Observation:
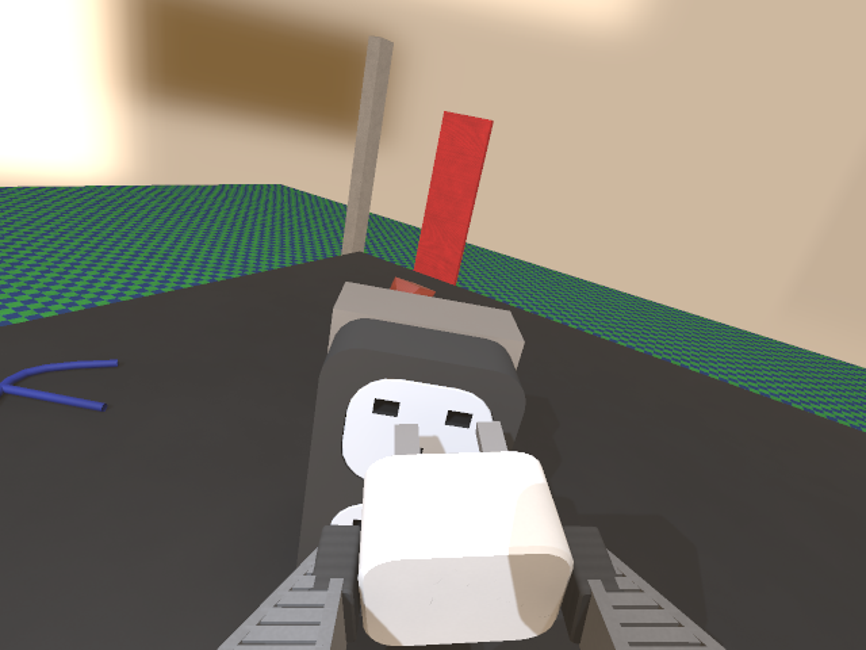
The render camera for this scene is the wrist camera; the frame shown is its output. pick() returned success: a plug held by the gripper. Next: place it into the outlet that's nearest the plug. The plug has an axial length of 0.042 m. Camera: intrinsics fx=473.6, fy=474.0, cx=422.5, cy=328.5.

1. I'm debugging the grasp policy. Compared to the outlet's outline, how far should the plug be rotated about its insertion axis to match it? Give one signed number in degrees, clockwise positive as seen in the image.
10°
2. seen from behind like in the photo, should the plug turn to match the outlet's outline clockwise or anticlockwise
clockwise
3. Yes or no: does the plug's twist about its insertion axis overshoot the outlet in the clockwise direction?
No
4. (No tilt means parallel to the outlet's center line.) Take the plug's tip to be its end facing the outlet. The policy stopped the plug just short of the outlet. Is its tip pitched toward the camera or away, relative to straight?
Its tip is pitched toward the camera.
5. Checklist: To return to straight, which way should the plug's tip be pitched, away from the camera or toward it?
The tip should be pitched 9° away from the camera.
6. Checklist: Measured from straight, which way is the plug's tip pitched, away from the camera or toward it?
The tip is pitched 9° toward the camera.
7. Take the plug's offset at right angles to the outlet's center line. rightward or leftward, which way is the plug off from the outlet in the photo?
rightward
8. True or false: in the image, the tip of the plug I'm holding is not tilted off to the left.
False
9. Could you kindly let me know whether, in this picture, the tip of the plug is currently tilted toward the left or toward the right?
The tip is tilted toward the left.
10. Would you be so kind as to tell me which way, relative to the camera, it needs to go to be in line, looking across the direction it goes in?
Away from the camera
